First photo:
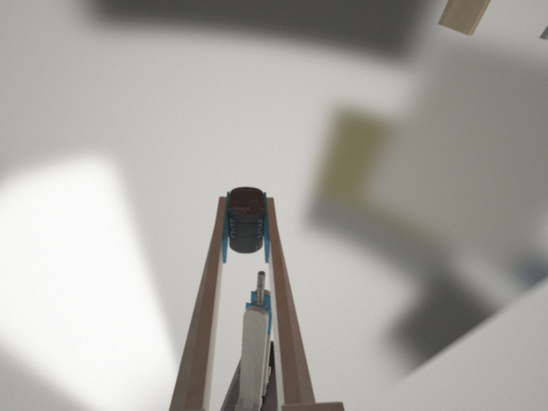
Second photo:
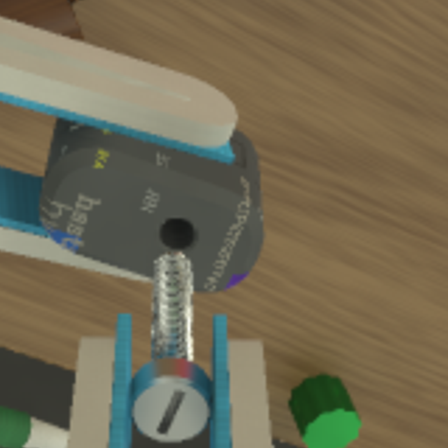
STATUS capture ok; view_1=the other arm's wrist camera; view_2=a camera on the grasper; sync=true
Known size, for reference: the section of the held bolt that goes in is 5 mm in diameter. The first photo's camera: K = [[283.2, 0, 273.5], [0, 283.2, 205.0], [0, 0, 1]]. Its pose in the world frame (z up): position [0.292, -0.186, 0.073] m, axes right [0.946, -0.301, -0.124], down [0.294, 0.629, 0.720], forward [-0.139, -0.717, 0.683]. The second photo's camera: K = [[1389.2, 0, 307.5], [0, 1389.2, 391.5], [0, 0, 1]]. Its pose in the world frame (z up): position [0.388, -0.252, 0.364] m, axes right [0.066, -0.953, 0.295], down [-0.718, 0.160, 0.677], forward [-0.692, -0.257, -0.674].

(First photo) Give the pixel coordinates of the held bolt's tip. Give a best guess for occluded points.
(261, 273)

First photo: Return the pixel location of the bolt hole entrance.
(246, 234)

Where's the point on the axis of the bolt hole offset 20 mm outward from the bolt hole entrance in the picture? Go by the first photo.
(246, 261)

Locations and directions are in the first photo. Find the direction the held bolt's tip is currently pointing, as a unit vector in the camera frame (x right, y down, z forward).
[0.08, -0.88, -0.47]

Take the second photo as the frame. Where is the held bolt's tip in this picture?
(172, 267)

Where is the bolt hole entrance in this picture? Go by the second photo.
(177, 235)

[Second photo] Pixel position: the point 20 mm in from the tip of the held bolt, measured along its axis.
(171, 356)

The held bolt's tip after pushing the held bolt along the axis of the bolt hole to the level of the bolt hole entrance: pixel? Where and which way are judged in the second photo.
(176, 173)

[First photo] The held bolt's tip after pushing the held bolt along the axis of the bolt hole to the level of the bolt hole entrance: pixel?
(263, 237)

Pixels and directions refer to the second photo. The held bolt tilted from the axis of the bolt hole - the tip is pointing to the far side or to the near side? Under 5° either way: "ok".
ok

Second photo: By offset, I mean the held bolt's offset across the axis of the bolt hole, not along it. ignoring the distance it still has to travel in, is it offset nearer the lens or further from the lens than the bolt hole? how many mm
nearer the lens, 10.4 mm

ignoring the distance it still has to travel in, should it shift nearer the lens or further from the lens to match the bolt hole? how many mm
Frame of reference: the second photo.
further from the lens, 10.4 mm

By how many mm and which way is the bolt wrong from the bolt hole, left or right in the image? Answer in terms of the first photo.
9.8 mm right

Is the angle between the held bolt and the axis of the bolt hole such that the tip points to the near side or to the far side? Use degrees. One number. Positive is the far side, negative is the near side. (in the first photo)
-1.1

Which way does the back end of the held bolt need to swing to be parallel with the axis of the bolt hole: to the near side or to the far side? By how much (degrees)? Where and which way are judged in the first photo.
1.1° to the near side

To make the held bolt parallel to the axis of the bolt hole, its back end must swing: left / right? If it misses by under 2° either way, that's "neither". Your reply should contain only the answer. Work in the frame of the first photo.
neither

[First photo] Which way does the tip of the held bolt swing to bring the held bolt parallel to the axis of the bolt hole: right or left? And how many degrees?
1.2° left
